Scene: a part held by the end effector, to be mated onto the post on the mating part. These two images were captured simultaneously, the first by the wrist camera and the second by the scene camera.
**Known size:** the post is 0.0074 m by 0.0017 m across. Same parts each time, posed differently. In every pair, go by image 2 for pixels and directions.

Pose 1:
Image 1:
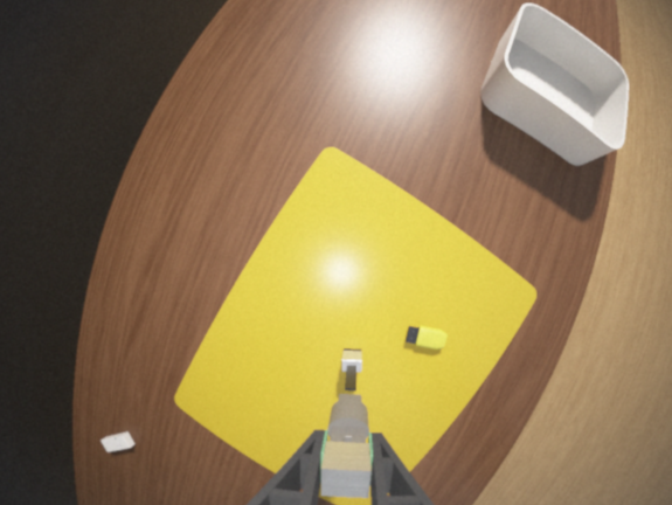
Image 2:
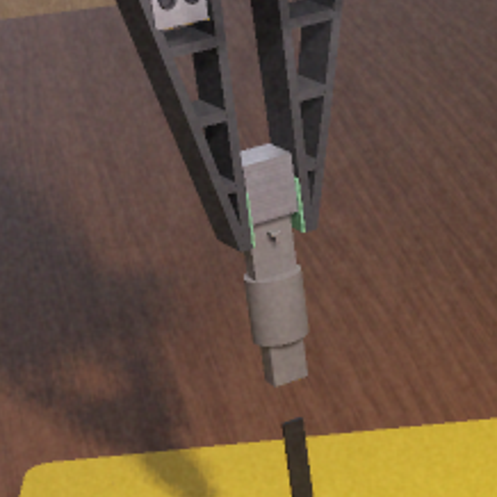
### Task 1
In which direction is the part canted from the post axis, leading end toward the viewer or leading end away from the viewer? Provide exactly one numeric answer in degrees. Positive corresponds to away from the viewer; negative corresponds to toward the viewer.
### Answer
0
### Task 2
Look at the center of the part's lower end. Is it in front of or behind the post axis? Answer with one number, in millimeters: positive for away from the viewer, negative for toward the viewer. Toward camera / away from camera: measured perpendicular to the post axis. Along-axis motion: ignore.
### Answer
0.0
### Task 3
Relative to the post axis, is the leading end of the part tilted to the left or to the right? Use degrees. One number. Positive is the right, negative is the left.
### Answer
0
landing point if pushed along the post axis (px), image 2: (292, 420)
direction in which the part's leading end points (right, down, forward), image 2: [0.05, 0.87, 0.49]

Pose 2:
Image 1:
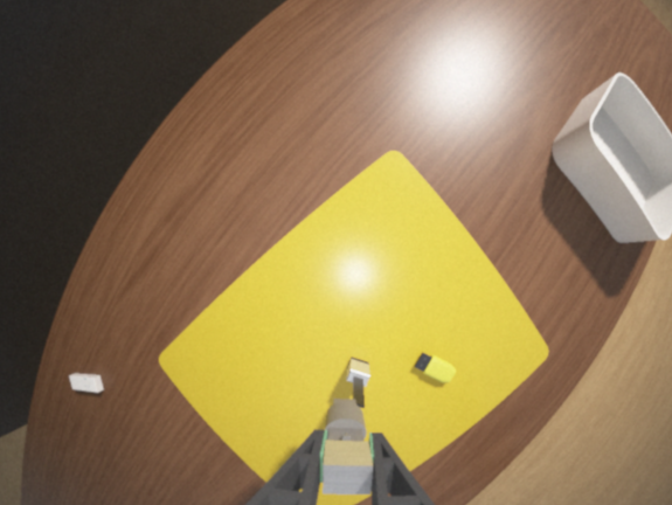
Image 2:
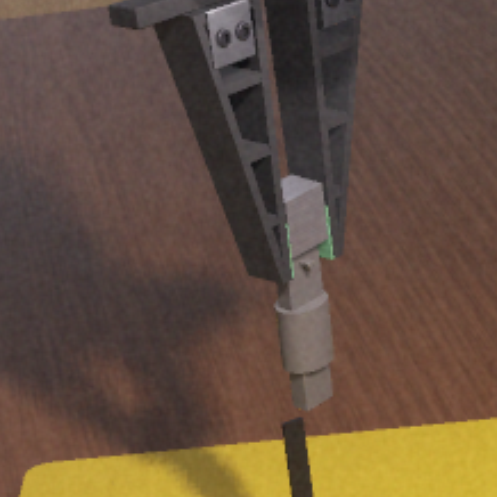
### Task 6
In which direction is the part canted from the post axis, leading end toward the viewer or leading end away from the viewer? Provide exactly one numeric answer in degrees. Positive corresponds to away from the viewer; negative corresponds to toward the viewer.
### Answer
5
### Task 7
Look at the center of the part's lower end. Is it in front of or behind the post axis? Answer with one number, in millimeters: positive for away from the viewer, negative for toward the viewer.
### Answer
4.0
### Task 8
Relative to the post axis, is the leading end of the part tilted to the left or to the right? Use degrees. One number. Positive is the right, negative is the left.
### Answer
-1
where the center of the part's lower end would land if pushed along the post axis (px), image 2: (314, 413)
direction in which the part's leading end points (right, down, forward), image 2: [0.03, 0.83, 0.55]

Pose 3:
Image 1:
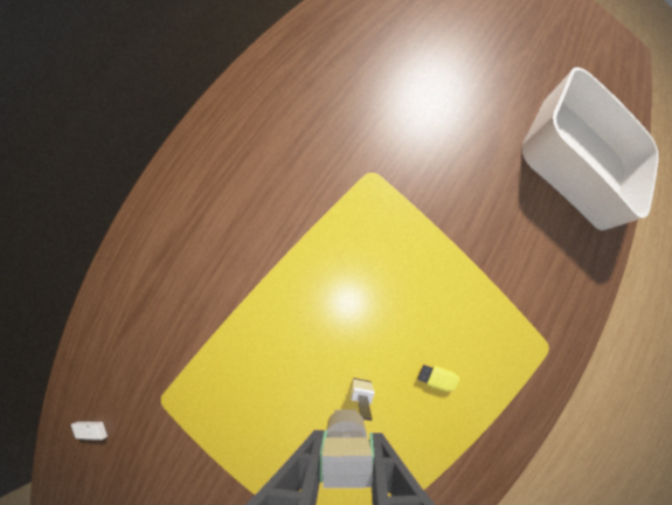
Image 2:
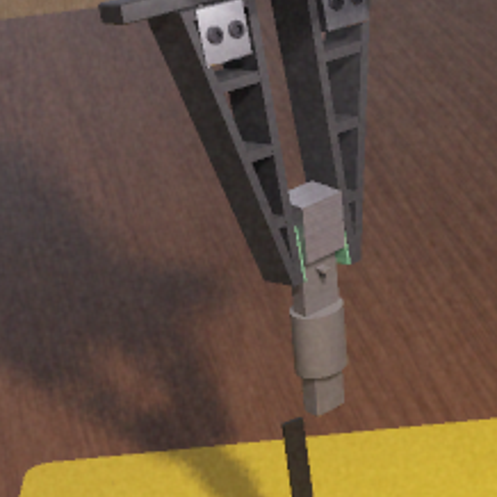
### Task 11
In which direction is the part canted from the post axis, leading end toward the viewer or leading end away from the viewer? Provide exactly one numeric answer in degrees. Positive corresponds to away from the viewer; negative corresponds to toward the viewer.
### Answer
4
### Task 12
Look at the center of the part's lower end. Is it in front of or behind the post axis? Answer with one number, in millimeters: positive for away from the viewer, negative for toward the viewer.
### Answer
5.5
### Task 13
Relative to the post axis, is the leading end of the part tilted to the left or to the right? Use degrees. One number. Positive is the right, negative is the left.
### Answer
-2
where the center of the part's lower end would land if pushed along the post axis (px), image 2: (324, 409)
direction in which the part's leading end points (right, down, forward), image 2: [0.00, 0.84, 0.54]

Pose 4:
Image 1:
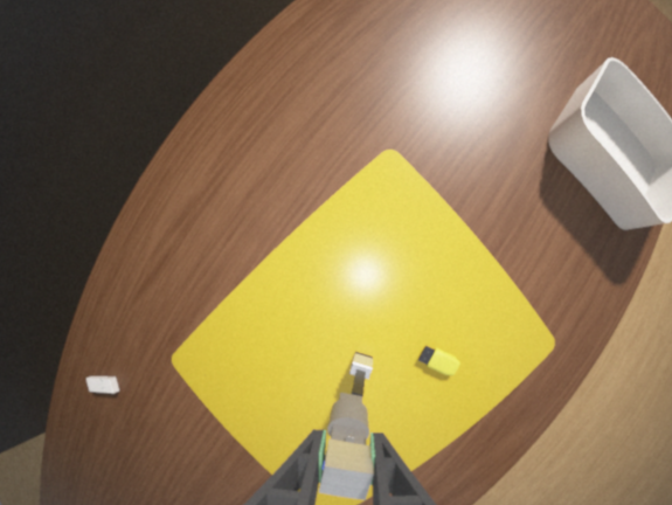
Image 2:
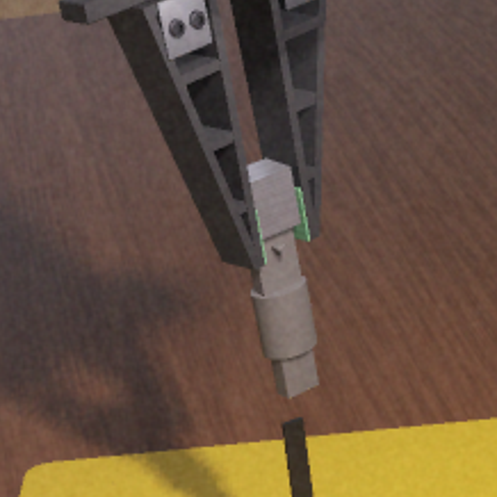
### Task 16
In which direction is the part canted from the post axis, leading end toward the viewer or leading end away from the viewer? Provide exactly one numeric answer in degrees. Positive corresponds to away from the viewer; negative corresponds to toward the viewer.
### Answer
2
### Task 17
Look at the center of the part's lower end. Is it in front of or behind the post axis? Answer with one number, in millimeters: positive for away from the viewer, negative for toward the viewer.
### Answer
1.6
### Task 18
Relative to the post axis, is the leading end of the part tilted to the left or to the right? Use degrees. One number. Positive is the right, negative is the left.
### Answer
3
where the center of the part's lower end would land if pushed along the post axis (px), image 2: (302, 417)
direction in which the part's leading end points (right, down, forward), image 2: [0.10, 0.85, 0.51]

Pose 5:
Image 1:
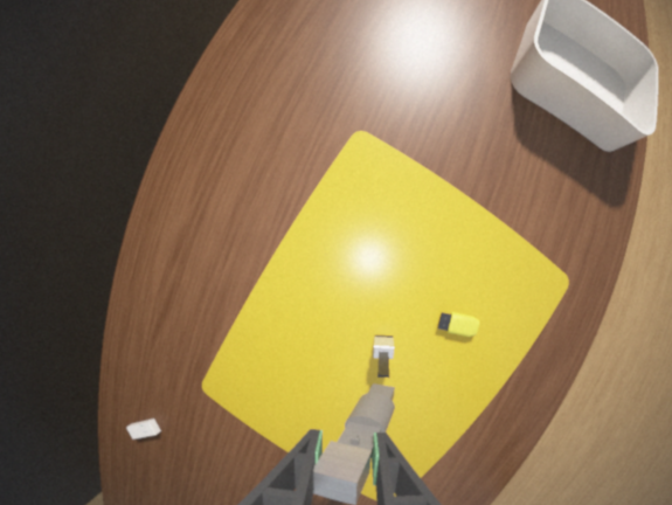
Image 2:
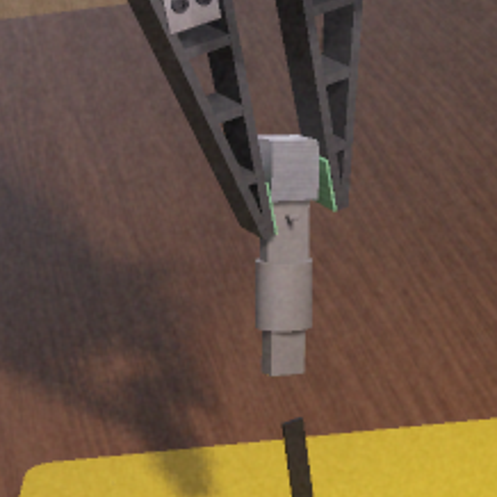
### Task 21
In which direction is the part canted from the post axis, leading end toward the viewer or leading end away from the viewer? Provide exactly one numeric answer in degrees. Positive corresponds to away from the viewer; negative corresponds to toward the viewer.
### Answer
-12
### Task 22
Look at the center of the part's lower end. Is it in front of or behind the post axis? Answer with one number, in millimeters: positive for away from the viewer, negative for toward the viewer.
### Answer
1.6
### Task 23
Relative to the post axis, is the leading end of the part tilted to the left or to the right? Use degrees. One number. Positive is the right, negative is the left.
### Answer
-8
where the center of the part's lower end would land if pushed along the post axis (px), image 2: (289, 419)
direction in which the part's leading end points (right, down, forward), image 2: [-0.05, 0.96, 0.28]
